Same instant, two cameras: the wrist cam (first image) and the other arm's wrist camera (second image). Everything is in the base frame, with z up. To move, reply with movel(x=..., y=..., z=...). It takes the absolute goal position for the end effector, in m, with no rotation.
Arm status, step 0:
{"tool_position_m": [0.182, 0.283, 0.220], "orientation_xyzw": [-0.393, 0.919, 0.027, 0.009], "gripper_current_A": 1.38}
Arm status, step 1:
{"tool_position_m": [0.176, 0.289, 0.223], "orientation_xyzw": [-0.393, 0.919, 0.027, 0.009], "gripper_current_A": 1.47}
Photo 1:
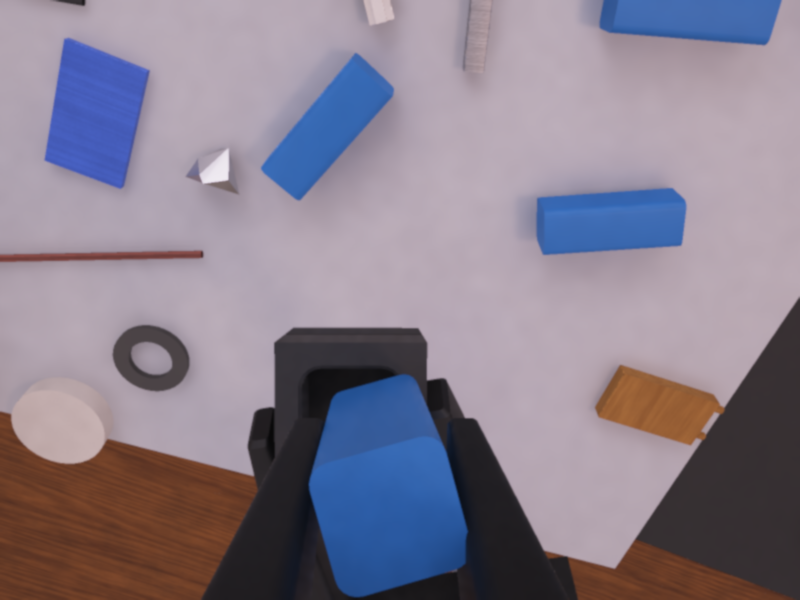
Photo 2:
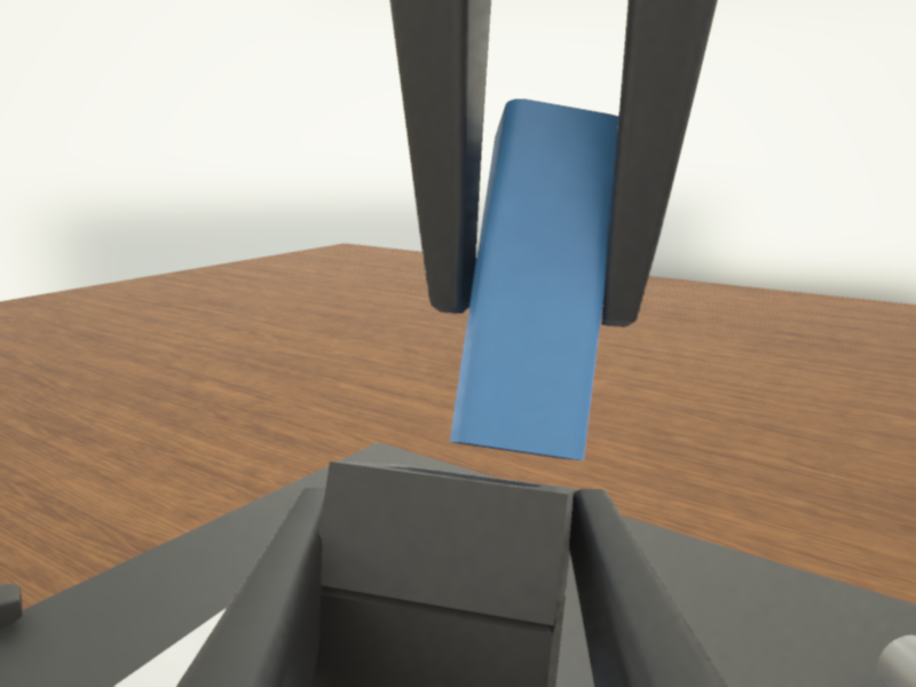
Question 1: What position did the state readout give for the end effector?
[0.176, 0.289, 0.223]

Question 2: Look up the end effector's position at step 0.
[0.182, 0.283, 0.220]

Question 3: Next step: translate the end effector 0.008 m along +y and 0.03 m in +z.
movel(x=0.176, y=0.297, z=0.253)
